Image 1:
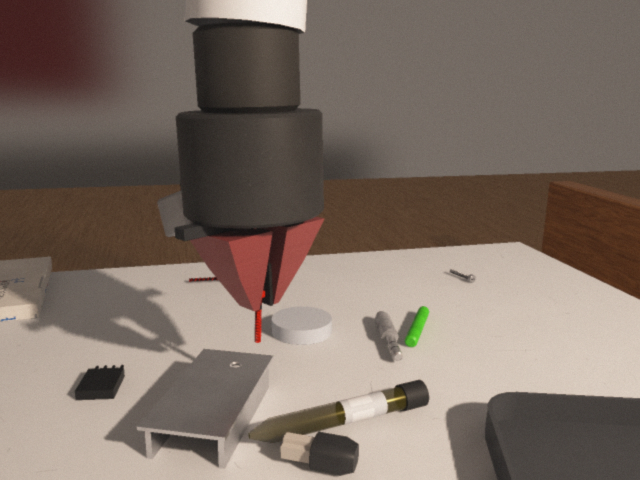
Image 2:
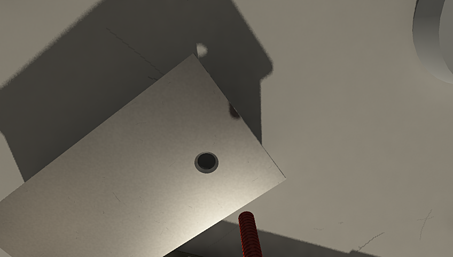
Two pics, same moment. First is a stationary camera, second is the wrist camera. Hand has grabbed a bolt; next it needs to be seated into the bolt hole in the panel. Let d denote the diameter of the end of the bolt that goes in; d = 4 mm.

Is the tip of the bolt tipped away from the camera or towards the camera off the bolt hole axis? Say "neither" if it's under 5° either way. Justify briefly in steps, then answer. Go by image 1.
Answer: Tip at (257,341)
10 mm back along its center line: (258,325)
If it were straight, that would be at (257,325)
The difference has a component of 0.1 px towards the camera
At about 0.72 px/mm, that's 0.1 / 0.72 = 0.1 mm
Its back end leans asin(0.1 / 10) = 1° that way, so its tip points away from the camera
Final answer: neither
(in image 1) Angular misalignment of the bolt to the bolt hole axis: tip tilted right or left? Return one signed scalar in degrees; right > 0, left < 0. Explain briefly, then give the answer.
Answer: Tip at (257,341)
10 mm back along its center line: (258,325)
If it were straight, that would be at (257,325)
The difference has a component of 0.6 px right
At about 1.77 px/mm, that's 0.6 / 1.77 = 0.3 mm
Its back end leans asin(0.3 / 10) = 2° that way, so its tip points left
Final answer: -2
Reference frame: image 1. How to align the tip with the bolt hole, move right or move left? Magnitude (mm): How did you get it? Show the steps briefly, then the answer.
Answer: Tip at (257,341), bolt hole at (235,364)
Gap along the axis ≈ 14.1 mm
Pushed straight in, it lands at (258,363)
Its miss has a component of 22.2 px right
Scale that way ≈ 1.75 px/mm
Offset = 22.2 / 1.75 = 12.7 mm
Final answer: 12.7 mm left
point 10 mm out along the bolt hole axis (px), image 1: (235,348)
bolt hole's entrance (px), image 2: (206,162)
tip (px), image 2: (246,217)
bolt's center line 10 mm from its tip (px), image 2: (251,248)
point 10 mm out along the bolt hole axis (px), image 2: (205,180)
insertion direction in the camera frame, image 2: [-0.03, -0.33, 0.94]
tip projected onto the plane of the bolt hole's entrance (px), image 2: (241,186)
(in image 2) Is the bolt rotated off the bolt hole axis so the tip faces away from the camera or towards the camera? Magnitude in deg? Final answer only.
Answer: 2° towards
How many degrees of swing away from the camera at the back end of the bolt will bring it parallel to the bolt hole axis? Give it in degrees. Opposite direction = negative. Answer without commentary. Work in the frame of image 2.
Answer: -2
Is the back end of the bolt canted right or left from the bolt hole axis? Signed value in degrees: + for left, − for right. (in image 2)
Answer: -1
